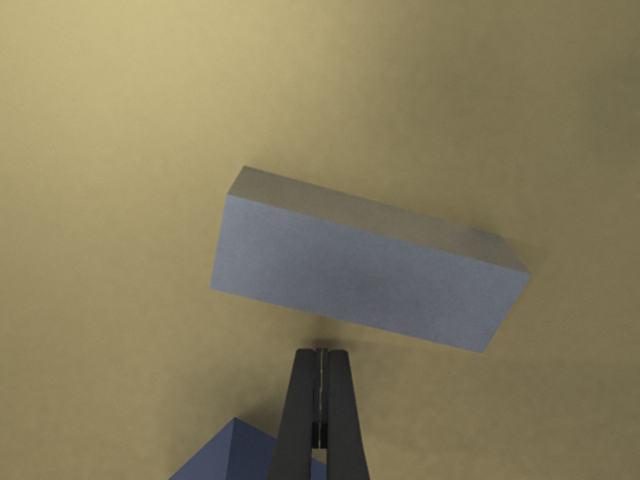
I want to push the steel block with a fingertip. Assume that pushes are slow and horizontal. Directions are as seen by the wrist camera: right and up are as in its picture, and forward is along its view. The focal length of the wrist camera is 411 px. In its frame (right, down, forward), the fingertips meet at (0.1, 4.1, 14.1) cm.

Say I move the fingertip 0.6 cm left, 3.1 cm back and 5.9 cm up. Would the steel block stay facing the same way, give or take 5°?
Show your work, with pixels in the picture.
The push goes from (321, 360) to (298, 174).
In the picture, it goes mostly up.
The center of mass is at (364, 260). Projected to the push's height, it's at (363, 251).
The push's line passes left of the center of mass.
Pushing up, left of the center of mass, turns it clockwise.
Answer: No.
